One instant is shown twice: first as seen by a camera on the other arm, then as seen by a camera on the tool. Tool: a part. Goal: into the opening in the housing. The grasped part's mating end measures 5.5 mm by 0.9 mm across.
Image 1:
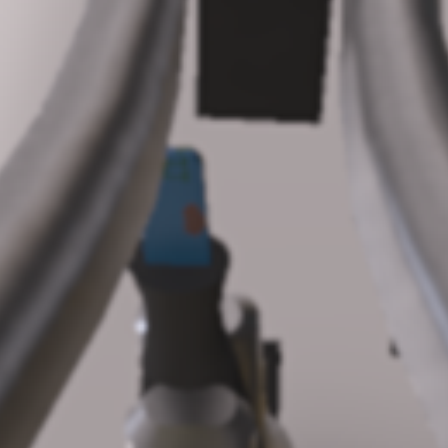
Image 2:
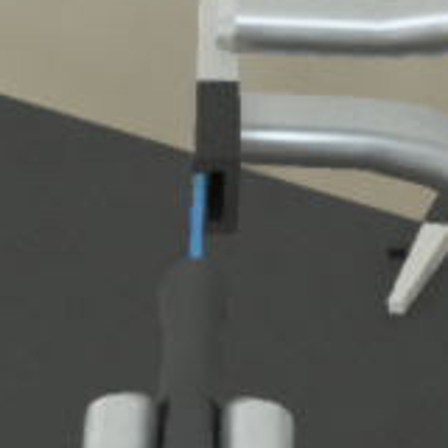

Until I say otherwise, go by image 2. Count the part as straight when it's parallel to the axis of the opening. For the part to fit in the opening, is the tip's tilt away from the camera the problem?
No
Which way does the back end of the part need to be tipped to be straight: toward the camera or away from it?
The back end needs to be tipped toward the camera.
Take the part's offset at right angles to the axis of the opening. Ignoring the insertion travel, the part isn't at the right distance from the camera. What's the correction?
Move it farther from the camera.
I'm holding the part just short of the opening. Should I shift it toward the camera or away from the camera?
I should shift it away from the camera.
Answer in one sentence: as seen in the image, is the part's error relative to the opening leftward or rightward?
Its error is leftward.
